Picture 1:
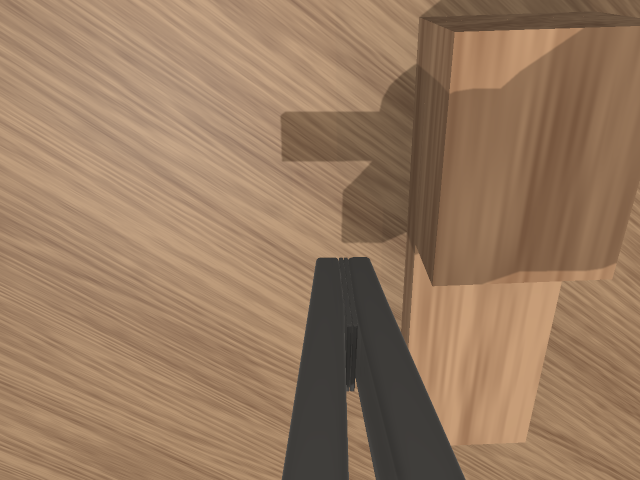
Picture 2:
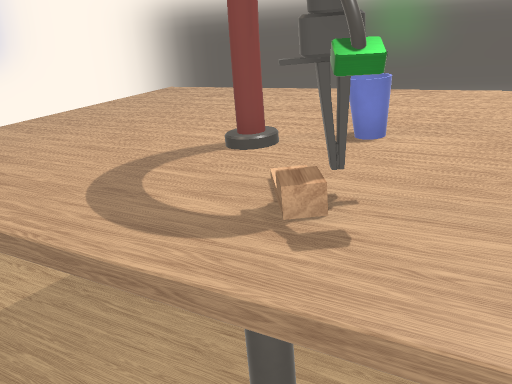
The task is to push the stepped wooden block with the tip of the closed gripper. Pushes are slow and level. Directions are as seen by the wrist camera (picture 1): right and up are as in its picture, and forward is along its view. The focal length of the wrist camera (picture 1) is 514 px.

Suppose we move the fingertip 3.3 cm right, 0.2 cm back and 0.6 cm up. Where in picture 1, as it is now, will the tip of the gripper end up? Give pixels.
[464, 268]

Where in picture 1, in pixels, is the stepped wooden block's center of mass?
[496, 227]

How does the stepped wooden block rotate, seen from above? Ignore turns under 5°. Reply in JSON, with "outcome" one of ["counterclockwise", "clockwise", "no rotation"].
{"outcome": "no rotation"}
